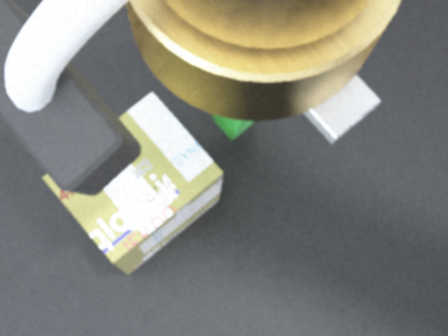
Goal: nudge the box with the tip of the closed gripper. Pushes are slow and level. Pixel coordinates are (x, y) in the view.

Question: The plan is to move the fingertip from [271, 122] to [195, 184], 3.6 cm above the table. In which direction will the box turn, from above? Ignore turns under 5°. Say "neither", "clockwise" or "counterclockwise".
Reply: clockwise
